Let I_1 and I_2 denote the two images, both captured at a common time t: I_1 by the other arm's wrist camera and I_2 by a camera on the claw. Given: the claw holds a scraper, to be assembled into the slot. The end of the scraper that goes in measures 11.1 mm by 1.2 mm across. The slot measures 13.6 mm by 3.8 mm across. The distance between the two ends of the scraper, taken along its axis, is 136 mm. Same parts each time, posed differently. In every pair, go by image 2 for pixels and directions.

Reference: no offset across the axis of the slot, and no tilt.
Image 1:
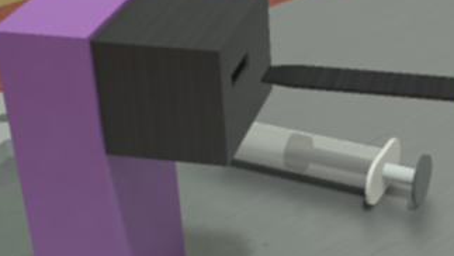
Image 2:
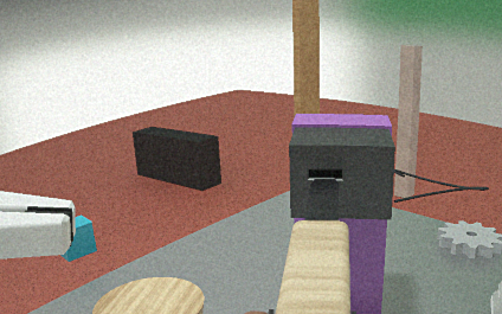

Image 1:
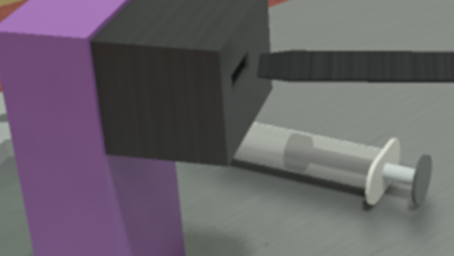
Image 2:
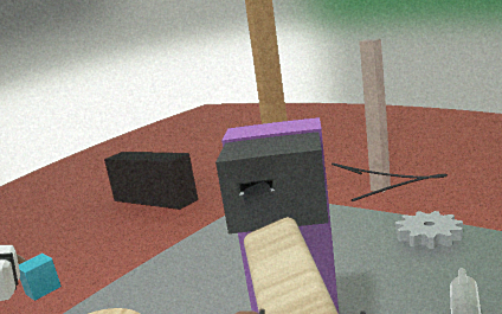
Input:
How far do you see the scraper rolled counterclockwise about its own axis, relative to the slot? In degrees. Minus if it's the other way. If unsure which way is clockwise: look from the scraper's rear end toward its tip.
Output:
15

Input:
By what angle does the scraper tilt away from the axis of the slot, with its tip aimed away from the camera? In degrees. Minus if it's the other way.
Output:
3

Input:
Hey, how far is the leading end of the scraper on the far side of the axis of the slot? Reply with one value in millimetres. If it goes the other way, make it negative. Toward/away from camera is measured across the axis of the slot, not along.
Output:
-2.0
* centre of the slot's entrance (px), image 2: (256, 187)
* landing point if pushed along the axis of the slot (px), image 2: (255, 182)

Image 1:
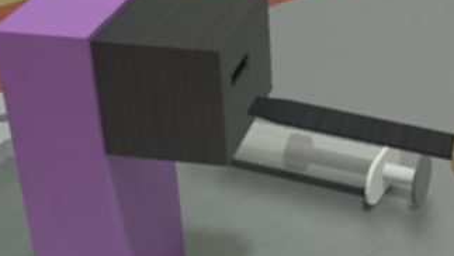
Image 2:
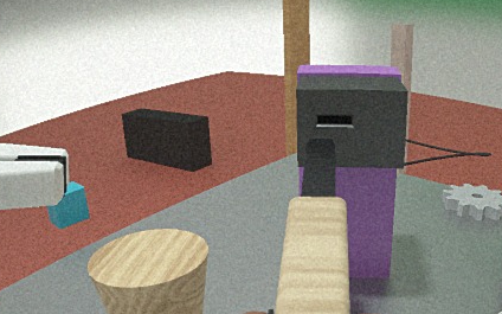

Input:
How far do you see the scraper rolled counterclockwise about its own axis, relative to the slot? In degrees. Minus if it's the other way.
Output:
0

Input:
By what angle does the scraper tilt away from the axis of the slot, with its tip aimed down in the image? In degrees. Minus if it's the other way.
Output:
-7

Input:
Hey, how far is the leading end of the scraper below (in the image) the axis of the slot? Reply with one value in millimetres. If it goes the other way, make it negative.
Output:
6.6
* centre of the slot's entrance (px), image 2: (334, 120)
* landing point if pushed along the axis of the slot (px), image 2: (321, 136)

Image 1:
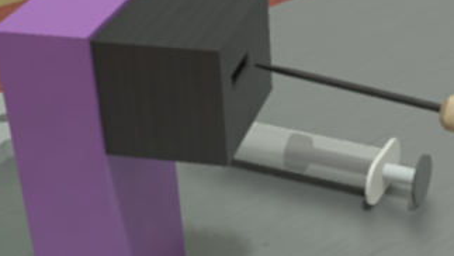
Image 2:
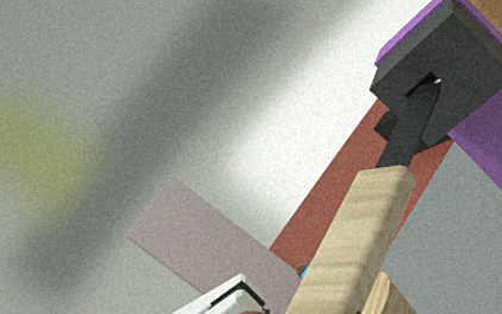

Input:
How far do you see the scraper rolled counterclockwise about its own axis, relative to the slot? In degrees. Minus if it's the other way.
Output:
-25

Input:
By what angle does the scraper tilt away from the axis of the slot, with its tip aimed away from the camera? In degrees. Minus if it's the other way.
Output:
-13

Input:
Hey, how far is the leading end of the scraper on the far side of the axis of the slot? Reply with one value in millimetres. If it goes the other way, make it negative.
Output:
-3.4
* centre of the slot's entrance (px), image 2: (421, 87)
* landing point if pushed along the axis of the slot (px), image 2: (430, 80)

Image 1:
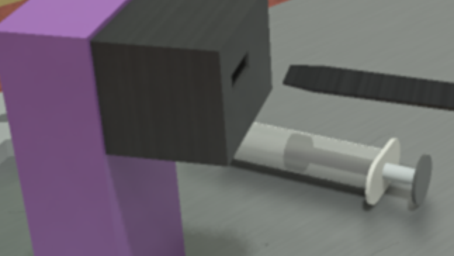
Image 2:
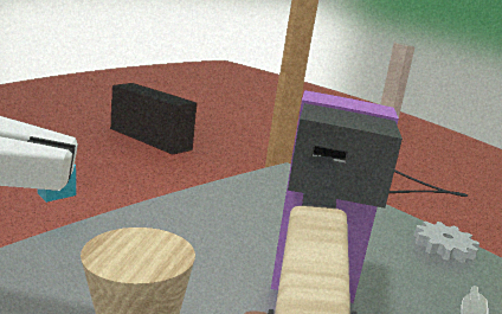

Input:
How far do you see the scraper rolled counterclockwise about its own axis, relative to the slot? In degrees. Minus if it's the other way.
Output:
5

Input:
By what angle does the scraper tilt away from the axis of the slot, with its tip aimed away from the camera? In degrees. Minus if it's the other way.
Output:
-4

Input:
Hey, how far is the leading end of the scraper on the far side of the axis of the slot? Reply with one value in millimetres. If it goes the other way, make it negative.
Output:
-2.4
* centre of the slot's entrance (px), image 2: (329, 153)
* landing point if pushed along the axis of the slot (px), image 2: (322, 148)

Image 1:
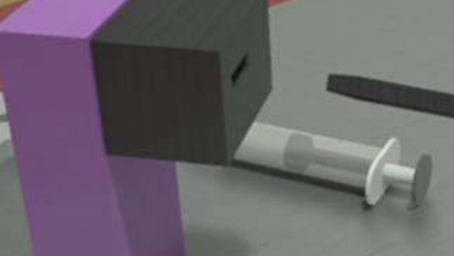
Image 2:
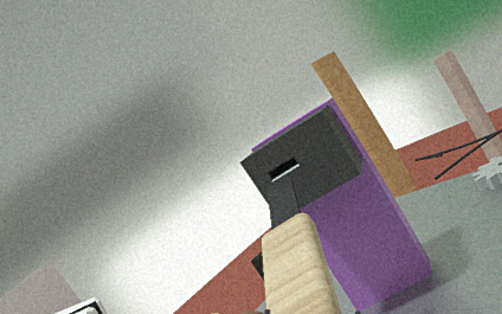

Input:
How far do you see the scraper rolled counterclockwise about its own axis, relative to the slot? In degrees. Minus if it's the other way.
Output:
-1

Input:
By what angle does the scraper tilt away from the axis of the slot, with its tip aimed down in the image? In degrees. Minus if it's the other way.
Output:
-5

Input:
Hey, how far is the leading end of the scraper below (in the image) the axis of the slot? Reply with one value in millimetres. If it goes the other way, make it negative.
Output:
0.6
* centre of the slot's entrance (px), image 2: (282, 168)
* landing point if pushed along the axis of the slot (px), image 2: (287, 170)
